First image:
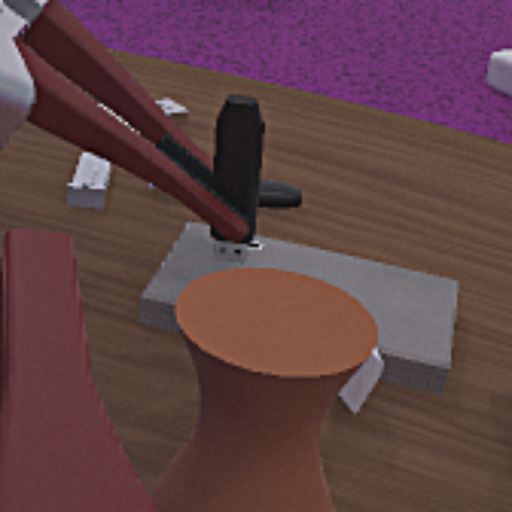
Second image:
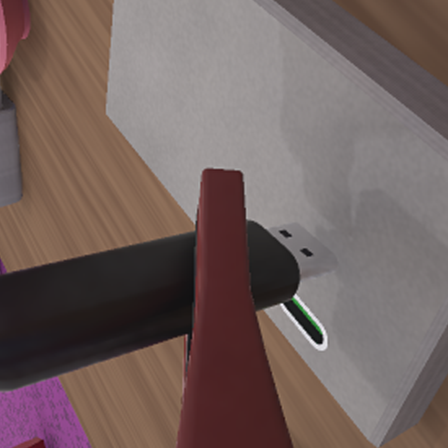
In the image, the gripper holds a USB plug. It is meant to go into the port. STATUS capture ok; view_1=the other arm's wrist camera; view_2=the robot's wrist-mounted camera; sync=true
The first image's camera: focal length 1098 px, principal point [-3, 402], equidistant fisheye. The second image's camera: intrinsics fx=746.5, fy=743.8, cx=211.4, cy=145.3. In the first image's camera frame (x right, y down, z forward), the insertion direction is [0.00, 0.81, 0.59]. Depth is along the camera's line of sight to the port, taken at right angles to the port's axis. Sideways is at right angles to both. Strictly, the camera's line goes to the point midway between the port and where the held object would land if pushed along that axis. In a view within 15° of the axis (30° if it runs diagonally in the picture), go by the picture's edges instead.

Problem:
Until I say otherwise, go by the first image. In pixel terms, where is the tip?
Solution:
[230, 258]
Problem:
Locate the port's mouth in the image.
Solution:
[243, 243]
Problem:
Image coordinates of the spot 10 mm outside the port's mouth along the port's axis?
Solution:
[247, 208]
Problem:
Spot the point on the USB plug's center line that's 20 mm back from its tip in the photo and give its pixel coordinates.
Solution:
[235, 190]
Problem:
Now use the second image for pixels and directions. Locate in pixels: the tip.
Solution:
[313, 246]
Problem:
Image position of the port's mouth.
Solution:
[301, 316]
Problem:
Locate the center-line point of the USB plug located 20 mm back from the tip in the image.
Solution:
[169, 285]
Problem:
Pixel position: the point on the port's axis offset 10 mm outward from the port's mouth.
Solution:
[239, 346]
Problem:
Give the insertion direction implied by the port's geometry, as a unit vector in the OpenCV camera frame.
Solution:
[0.83, -0.25, 0.50]
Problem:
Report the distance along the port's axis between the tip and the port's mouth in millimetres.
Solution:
2.7 mm
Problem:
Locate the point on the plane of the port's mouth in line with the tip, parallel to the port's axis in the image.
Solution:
[331, 238]
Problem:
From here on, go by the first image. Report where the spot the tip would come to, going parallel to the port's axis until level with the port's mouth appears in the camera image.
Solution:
[228, 268]
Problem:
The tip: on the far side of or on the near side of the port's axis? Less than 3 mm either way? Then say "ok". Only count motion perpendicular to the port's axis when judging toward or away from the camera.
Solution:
Near side
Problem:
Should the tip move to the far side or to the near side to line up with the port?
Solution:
Far side
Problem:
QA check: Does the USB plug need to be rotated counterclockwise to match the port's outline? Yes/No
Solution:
No
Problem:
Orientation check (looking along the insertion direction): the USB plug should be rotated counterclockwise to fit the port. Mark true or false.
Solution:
False
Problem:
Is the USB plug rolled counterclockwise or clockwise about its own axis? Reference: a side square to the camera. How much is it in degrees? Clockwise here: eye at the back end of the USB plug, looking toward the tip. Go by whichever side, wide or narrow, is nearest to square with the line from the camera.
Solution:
Unclear from this view: probably between 32° clockwise and 10° counterclockwise. I'd look again from closer, or from another side.
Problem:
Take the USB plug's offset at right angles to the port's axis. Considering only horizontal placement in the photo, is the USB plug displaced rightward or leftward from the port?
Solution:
It's displaced leftward.
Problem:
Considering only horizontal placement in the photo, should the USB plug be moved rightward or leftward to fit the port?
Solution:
It should be moved rightward.
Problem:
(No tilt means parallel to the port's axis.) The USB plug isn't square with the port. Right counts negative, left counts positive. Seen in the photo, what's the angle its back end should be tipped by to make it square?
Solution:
-2°
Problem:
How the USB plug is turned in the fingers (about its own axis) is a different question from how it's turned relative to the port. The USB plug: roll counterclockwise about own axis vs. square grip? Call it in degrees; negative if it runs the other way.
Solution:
0
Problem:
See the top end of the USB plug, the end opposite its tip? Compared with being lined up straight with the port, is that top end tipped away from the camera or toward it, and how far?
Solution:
Toward the camera, 10 degrees.
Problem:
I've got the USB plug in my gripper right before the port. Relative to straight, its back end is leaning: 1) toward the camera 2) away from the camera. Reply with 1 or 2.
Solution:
1
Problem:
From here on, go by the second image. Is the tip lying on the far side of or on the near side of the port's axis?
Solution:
Near side
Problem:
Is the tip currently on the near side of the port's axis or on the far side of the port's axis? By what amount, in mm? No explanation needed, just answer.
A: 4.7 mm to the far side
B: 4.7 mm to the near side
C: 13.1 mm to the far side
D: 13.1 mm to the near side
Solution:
D
